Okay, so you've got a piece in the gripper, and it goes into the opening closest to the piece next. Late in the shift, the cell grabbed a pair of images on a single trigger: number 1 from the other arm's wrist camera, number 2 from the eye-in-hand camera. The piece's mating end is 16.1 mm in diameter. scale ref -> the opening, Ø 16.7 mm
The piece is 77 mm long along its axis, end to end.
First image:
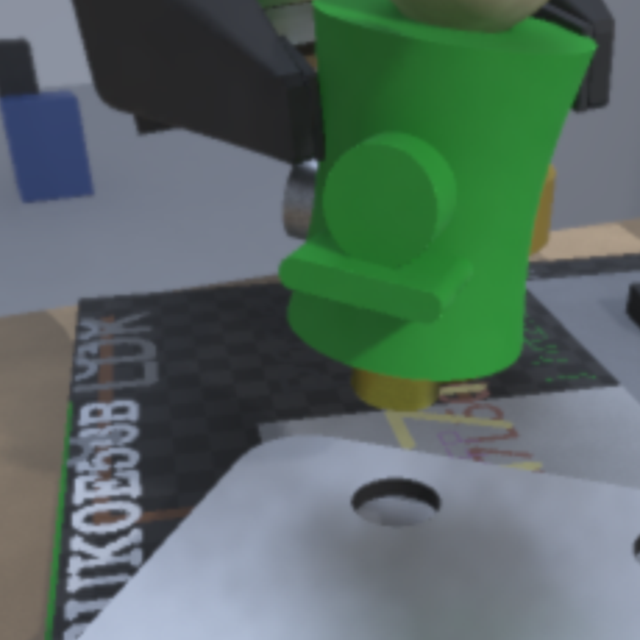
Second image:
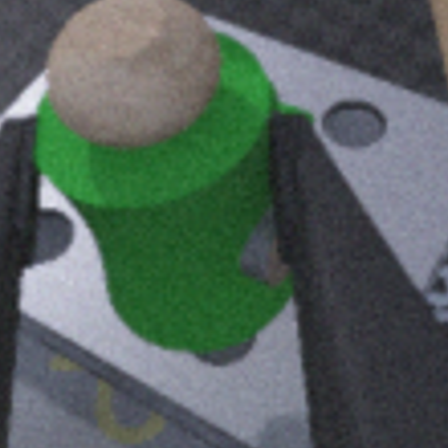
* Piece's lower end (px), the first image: [394, 390]
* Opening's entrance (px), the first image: [396, 501]
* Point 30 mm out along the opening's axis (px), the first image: [398, 355]
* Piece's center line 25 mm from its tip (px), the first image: [416, 254]
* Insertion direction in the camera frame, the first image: [0.01, 0.81, 0.59]
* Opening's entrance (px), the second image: [219, 331]
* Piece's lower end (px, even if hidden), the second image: [213, 294]
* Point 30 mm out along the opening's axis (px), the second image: [211, 265]
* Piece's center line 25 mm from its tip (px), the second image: [189, 225]
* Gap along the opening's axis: 22 mm
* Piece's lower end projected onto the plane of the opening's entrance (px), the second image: [219, 340]
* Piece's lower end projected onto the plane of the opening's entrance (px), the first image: [393, 494]
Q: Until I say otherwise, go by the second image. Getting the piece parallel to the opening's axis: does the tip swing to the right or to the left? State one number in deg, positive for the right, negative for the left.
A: -7
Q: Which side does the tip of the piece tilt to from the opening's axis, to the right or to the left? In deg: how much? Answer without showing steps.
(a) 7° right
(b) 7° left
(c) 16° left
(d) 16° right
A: a
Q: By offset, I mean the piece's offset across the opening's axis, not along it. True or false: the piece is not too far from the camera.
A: True
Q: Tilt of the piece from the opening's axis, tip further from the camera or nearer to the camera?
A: Nearer
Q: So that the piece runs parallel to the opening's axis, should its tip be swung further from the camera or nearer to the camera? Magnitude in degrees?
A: 4° further
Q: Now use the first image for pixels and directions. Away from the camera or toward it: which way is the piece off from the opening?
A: away
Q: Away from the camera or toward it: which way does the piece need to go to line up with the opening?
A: toward
